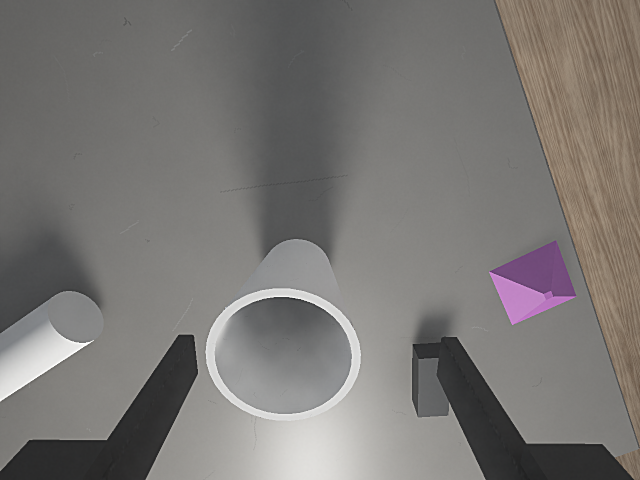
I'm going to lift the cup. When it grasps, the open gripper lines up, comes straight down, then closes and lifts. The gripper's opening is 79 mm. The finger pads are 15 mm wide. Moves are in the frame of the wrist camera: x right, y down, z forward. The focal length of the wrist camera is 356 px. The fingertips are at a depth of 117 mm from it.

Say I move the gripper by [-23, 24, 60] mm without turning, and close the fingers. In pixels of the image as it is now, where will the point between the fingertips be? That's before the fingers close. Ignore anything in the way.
[271, 363]

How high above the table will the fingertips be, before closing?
60 mm

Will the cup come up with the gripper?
No.
